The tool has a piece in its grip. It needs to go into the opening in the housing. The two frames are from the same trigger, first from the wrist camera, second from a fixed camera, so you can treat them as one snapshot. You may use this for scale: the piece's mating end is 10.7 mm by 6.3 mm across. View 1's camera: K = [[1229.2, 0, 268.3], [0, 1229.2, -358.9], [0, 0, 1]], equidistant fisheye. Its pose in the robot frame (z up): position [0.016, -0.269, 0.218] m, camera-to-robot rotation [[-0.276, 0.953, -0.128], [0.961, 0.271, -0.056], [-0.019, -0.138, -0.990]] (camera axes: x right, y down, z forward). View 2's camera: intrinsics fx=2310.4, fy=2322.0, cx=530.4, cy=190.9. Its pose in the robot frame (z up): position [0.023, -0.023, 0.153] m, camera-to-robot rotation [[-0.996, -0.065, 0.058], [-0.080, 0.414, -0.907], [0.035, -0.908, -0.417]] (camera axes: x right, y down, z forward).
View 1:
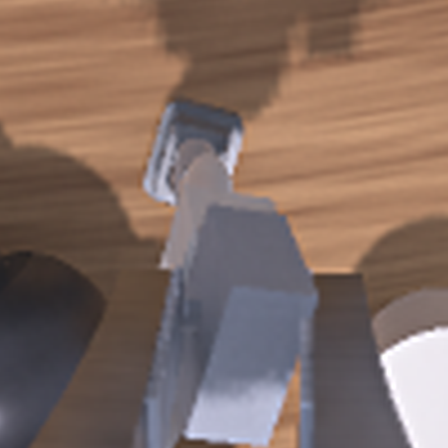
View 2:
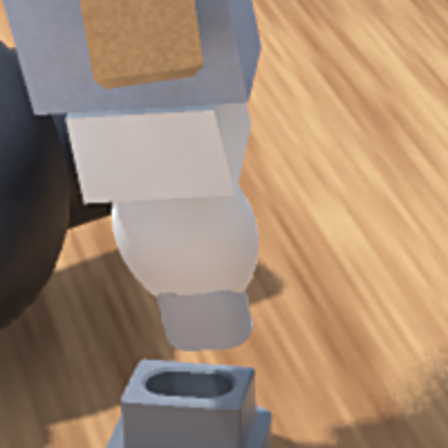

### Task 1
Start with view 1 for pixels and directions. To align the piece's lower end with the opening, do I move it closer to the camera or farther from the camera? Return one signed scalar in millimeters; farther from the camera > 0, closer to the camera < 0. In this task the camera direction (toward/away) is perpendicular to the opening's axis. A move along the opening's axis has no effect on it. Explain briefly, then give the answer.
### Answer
View 1: tip at (192, 165), opening at (190, 169)
View 2: tip at (210, 333), opening at (189, 382)
Let g be the gap along the axis, d the offset away from view 1's camera, and s the offset to the right in view 1
s ≈ 0.2 mm
In view 1 it looks -0.7 mm out along the axis: 0.3 g + 0.95 d = -0.7
In view 2 it looks 5.7 mm out along the axis: 0.87 g + 0.11 d - 0.48 s = 5.7
Solving: g = 7.0 mm, d = -3.0 mm
=> 3.0

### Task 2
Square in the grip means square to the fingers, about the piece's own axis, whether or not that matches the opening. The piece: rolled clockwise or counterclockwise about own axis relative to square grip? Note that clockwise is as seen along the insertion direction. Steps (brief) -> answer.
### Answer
Across its tip, its midline runs from (174, 162) to (209, 168)
Square in the fingers, that would run from (174, 166) to (210, 164)
So it's rolled about 15° clockwise
=> Clockwise

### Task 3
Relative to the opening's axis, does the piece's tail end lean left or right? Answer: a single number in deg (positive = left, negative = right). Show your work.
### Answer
Tip at (192, 165)
50 mm back along its center line: (239, 330)
If it were straight, that would be at (161, 273)
The difference has a component of 91.7 px right
At about 7.87 px/mm, that's 91.7 / 7.87 = 11.7 mm
Its tail end leans asin(11.7 / 50) = 14° that way, so its tip points left
=> -14

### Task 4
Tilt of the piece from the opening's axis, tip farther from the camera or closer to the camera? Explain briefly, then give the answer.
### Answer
Tip at (192, 165)
50 mm back along its center line: (239, 330)
If it were straight, that would be at (161, 273)
The difference has a component of 39.9 px farther from the camera
At about 6.92 px/mm, that's 39.9 / 6.92 = 5.8 mm
Its tail end leans asin(5.8 / 50) = 7° that way, so its tip points closer to the camera
=> Closer
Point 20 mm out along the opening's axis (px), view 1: (180, 204)
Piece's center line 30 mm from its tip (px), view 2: (162, 135)
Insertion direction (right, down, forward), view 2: [-0.03, 0.91, 0.42]
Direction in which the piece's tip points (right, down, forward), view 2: [0.10, 0.79, 0.61]
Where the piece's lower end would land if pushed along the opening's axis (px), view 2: (212, 384)
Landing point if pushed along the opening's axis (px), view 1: (195, 154)

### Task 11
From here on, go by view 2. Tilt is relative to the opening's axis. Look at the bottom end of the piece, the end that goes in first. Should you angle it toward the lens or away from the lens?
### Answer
toward

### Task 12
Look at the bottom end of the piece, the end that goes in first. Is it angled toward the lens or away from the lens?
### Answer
away
